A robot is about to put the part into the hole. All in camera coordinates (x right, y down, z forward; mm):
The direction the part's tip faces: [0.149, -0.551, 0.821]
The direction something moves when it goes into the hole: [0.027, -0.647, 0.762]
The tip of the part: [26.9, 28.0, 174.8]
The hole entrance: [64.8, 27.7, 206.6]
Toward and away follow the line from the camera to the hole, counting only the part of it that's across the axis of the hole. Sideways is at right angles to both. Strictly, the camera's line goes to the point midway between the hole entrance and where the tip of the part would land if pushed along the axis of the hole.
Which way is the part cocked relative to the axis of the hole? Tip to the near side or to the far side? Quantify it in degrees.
Far side, 8.1°

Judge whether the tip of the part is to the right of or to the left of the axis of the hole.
Left

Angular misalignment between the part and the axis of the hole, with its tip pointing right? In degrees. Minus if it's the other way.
4.9

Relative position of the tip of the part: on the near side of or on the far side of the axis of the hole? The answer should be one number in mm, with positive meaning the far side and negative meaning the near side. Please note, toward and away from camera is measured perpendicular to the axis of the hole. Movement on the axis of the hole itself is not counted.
-30.0
